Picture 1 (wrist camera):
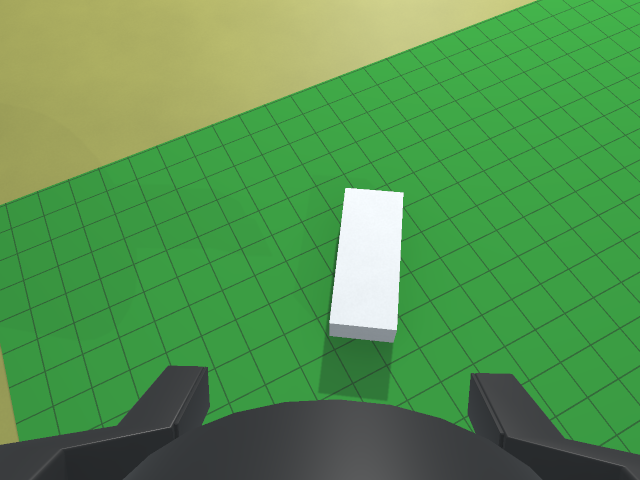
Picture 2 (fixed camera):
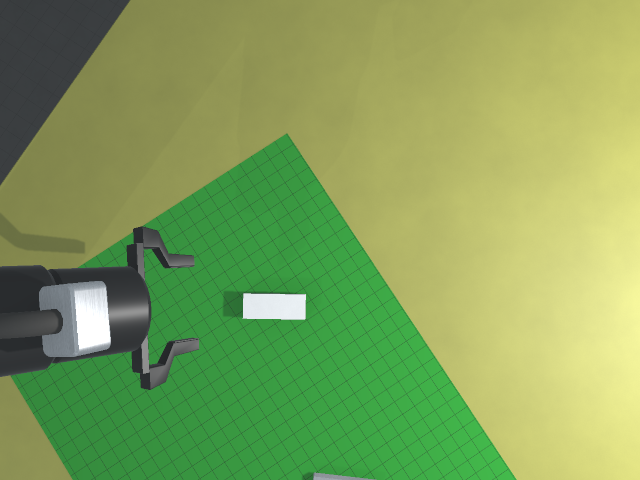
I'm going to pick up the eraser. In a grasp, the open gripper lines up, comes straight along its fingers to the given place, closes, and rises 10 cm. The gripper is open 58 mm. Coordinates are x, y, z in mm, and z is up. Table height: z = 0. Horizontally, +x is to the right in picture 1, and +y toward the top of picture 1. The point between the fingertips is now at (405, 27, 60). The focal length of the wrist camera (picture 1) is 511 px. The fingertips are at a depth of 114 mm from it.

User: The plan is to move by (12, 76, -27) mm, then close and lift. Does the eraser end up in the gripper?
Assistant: No.
